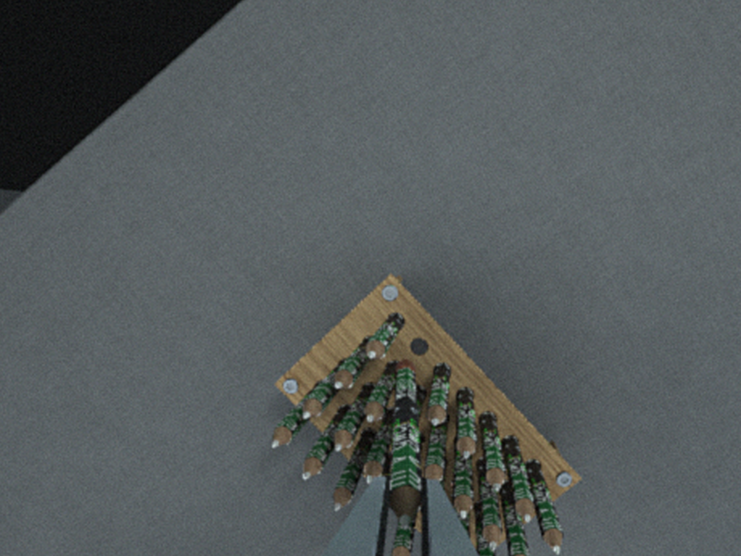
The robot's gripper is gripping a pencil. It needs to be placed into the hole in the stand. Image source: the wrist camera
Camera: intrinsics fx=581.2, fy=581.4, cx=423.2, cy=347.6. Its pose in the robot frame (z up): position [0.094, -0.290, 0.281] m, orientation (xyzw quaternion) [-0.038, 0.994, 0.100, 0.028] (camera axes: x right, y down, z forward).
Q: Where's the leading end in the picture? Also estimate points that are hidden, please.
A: [405, 368]

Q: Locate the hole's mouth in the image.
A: [418, 347]

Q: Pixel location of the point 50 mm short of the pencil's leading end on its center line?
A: [405, 413]

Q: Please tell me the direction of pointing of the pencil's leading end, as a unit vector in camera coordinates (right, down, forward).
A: [-0.03, -0.22, 0.98]

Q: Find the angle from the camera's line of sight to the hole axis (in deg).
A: 12.0°

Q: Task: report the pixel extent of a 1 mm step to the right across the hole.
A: 2.4

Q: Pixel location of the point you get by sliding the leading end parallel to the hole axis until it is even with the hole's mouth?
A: [412, 350]

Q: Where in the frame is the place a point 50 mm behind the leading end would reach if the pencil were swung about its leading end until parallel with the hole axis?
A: [388, 409]

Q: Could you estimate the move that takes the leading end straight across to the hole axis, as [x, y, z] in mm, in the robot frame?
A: [-2.4, -1.6, 0.0]

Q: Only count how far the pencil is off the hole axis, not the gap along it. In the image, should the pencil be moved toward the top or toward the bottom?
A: Top

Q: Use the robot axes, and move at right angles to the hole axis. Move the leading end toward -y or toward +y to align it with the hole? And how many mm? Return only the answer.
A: -y, 1.6 mm

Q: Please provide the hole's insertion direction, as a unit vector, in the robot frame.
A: [0.00, 0.00, -1.00]

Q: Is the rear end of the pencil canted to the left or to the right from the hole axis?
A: Right

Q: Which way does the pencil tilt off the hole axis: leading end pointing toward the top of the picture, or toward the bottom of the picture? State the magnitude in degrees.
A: Up, 1.1°

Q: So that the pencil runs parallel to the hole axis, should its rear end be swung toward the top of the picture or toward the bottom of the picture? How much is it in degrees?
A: Up, 1.1°
